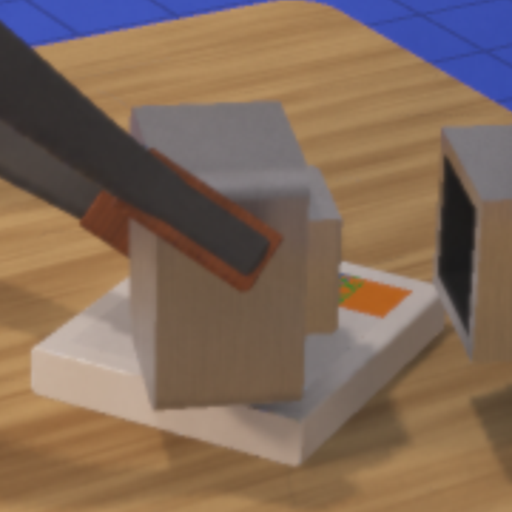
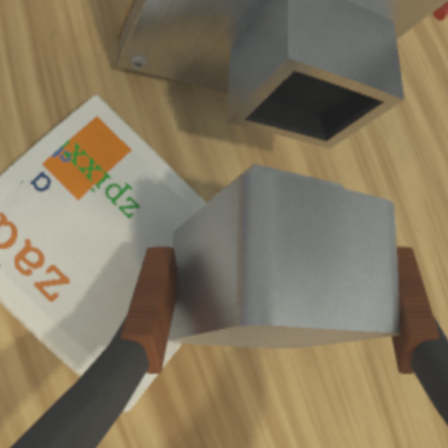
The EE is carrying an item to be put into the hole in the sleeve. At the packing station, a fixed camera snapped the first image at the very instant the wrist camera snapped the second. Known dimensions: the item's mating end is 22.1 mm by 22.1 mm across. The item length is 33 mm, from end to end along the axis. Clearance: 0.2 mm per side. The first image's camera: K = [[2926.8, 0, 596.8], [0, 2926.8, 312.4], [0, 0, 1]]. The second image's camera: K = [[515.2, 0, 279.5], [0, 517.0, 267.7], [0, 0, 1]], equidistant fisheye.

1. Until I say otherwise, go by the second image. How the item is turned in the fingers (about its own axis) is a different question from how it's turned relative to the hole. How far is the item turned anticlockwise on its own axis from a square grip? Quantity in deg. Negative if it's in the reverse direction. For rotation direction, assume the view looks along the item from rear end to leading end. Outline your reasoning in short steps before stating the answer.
Across its leading end, its midline runs from (231, 181) to (315, 198)
Square in the fingers, that would run from (227, 190) to (322, 190)
So it's rolled about 29° clockwise
=> -29
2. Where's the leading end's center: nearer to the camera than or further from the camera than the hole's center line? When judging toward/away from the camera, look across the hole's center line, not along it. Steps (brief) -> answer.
The second image: leading end at (275, 190), hole at (312, 110)
The first image: leading end at (328, 248), hole at (456, 243)
Let g be the gap along the axis, d the offset away from the second image's camera, and s the offset to the right in the second image
s ≈ -8.8 mm
In the second image it looks 17.5 mm out along the axis: 0.86 g + 0.51 d + 0.02 s = 17.5
In the first image it looks -0.3 mm across the axis (down is positive): 1.0 d - 0.08 s = -0.3
Solving: g = 21.1 mm, d = -1.0 mm
=> Nearer
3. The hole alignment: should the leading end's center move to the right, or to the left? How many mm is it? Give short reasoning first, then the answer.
Leading end at (275, 190), hole at (312, 110)
Gap along the axis ≈ 21.0 mm
Pushed straight in, it lands at (275, 108)
Its miss has a component of 36.9 px to the left
Scale that way ≈ 4.22 px/mm
Offset = 36.9 / 4.22 = 8.7 mm
=> Right, 8.7 mm
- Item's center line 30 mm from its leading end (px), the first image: (158, 257)
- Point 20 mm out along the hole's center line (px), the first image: (344, 249)
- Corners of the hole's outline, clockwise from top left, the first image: (445, 158), (475, 212), (467, 330), (439, 272)
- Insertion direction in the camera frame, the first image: [0.96, -0.06, 0.27]
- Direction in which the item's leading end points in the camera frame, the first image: [0.96, -0.06, 0.27]
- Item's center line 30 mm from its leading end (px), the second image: (273, 326)
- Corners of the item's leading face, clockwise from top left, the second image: (213, 196), (253, 163), (341, 184), (291, 211)
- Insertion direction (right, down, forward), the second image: [0.00, -0.97, 0.22]
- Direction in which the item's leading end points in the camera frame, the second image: [0.01, -0.98, 0.22]
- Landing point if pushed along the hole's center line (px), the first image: (445, 242)
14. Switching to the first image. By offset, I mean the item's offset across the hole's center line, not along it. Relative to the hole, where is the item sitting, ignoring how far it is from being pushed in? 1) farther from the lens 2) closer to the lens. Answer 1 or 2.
1
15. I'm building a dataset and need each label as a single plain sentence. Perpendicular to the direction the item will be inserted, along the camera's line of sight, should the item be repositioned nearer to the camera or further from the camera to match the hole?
It should be repositioned nearer to the camera.
